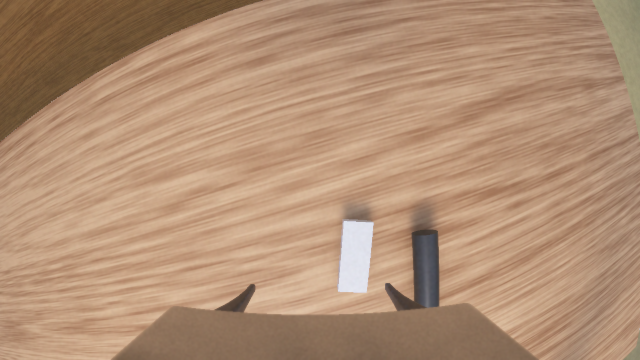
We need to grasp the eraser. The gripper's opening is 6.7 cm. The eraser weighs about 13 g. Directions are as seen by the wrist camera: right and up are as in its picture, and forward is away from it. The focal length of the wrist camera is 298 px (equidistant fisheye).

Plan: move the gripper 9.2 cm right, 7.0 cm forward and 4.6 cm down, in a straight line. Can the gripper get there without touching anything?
Yes.

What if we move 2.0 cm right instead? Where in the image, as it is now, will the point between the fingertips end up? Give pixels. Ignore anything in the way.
(359, 287)

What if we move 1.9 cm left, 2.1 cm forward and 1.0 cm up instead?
(286, 259)

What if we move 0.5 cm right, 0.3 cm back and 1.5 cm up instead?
(329, 262)

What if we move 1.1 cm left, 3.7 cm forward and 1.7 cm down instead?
(302, 293)

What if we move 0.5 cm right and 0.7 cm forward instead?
(330, 283)

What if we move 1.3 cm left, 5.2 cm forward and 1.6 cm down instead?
(300, 283)

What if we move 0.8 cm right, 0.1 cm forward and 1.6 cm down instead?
(334, 314)

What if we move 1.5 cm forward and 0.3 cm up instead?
(320, 273)
